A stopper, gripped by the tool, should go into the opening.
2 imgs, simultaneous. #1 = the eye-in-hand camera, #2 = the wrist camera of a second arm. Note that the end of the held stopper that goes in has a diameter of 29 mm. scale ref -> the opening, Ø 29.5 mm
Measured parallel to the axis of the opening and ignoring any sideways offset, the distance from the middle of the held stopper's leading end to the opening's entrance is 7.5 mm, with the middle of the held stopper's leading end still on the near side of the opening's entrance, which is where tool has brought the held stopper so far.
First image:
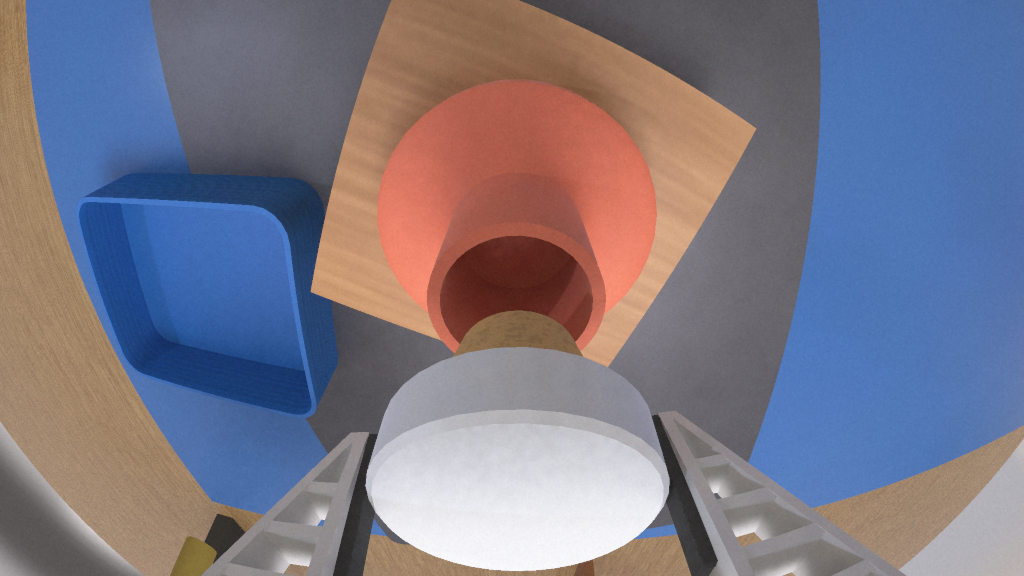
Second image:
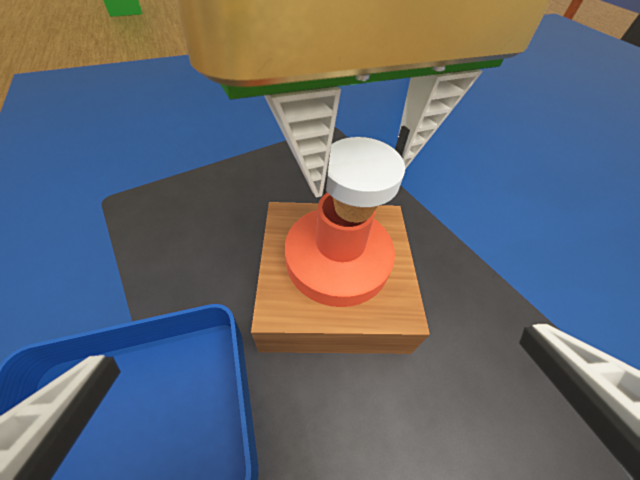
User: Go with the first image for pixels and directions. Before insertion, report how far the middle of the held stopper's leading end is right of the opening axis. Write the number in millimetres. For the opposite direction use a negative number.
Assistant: 0
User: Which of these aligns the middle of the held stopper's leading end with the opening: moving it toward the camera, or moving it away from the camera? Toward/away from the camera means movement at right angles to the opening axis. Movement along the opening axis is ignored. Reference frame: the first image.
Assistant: toward
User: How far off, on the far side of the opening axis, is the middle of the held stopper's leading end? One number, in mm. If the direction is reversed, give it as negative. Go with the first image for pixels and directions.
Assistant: +7
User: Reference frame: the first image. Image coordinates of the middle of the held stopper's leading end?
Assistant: (518, 360)
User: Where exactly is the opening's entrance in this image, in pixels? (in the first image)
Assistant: (516, 306)
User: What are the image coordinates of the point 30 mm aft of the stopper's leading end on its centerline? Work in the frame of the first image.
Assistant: (517, 499)
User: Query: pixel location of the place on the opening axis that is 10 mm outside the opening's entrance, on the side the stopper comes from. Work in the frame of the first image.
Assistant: (516, 338)
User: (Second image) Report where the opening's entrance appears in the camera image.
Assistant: (346, 208)
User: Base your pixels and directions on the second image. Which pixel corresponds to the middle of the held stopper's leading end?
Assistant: (354, 207)
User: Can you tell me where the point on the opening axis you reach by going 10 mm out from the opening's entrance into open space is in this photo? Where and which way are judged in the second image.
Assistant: (348, 196)
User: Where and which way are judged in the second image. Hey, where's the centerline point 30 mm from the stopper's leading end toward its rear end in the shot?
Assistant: (362, 165)
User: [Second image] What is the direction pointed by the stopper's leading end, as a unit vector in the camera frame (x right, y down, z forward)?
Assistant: [-0.05, 0.61, 0.79]
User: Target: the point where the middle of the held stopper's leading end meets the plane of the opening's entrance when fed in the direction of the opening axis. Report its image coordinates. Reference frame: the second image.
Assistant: (352, 216)
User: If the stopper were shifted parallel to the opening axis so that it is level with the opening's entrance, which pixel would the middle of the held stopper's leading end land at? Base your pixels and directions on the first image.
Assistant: (518, 336)
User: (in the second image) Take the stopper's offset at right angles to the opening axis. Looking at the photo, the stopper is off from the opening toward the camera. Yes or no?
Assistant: Yes
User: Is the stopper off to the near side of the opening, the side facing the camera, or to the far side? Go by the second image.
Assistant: near
